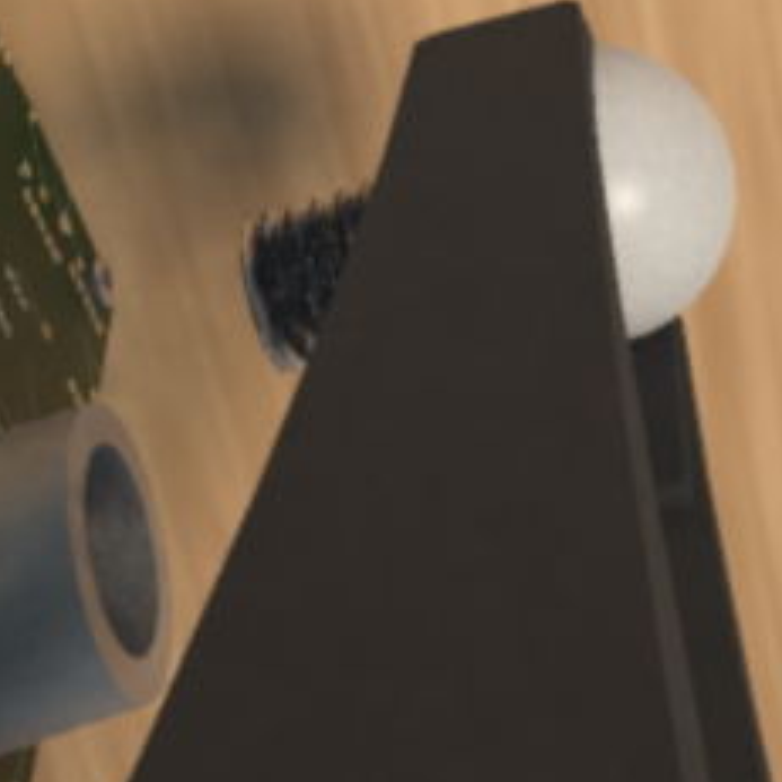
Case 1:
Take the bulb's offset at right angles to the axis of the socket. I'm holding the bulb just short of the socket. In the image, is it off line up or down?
up
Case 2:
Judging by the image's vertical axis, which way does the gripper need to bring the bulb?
Down
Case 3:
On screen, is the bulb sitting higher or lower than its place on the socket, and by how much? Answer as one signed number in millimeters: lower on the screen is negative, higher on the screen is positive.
+12 mm
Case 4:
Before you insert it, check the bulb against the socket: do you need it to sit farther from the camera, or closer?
Closer
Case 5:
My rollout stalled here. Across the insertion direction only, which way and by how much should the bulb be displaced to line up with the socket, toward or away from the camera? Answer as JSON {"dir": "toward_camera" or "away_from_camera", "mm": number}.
{"dir": "toward_camera", "mm": 18}
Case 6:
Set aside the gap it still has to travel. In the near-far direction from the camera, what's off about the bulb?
It's too far from the camera.
